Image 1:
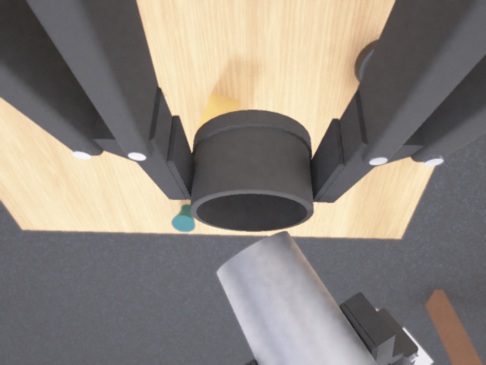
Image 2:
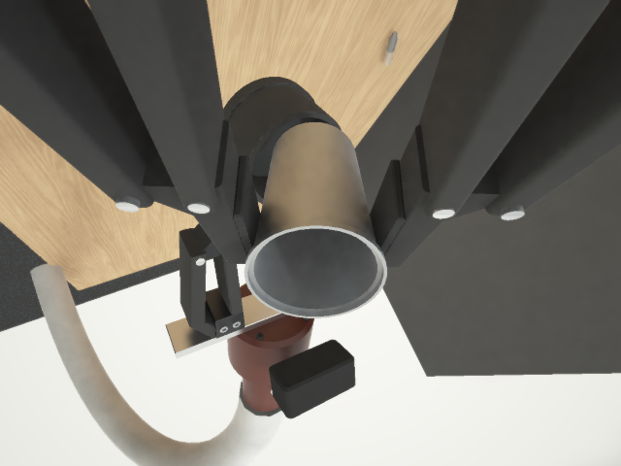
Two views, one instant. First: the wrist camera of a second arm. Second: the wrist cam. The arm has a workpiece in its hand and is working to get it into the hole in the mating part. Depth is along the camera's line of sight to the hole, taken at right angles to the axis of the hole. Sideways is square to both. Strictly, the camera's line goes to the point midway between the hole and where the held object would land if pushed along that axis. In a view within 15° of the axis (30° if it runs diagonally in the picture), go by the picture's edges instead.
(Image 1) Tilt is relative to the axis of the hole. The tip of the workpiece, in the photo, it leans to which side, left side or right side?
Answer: left

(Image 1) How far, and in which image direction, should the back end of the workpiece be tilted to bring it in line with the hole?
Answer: 29.8° to the left

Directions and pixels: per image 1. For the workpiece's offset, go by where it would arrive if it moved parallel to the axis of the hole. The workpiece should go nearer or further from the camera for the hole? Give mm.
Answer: Nearer, 10 mm.

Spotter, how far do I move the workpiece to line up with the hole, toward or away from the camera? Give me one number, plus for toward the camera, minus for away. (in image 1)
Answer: +10 mm
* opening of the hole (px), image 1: (251, 215)
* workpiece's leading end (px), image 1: (253, 253)
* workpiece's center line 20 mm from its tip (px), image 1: (278, 296)
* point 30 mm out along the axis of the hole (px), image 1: (251, 291)
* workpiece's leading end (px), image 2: (314, 161)
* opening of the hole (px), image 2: (298, 164)
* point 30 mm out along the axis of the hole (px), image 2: (332, 203)
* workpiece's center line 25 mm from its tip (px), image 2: (314, 198)
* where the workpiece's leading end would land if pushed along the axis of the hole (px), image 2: (298, 144)
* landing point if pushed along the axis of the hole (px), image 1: (253, 222)
